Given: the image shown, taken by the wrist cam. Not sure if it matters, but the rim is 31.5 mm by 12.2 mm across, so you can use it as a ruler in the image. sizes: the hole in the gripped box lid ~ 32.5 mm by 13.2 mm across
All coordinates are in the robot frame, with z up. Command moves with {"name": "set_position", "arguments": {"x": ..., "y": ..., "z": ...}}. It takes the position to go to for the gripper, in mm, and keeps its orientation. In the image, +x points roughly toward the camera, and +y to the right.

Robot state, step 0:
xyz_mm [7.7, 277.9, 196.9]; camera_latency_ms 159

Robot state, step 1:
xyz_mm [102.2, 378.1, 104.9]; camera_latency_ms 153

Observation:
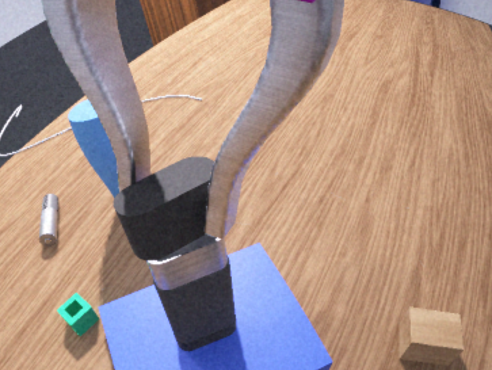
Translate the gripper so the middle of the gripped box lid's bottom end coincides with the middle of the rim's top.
{"name": "set_position", "arguments": {"x": 99.6, "y": 378.4, "z": 95.7}}

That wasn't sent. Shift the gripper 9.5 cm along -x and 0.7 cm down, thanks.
{"name": "set_position", "arguments": {"x": 7.2, "y": 378.1, "z": 97.9}}

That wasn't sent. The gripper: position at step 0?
[7.7, 277.9, 196.9]
